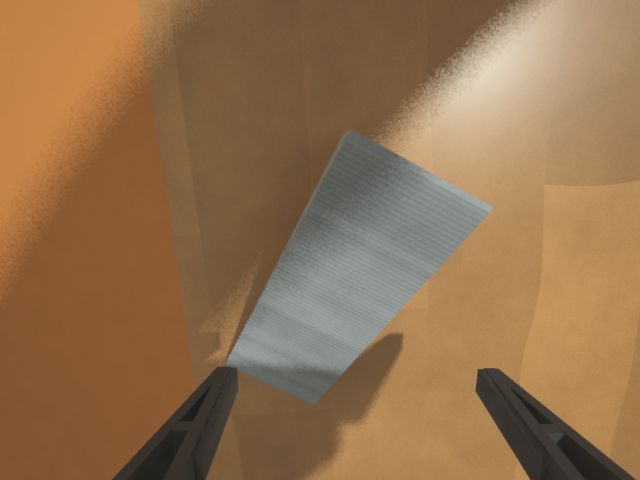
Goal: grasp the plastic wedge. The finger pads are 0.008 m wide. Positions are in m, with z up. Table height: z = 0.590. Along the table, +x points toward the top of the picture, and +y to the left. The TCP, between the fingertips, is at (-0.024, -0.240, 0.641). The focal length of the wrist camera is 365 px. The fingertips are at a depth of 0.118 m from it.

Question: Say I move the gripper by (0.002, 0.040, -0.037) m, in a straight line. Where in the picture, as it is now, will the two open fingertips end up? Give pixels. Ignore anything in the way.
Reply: (164, 320) and (346, 321)

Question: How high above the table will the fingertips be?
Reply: 0.014 m

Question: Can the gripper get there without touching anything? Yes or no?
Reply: No

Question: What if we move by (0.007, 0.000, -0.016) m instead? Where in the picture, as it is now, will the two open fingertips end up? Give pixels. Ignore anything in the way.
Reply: (247, 333) and (459, 334)

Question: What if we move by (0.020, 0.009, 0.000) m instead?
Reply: (207, 321) and (455, 322)
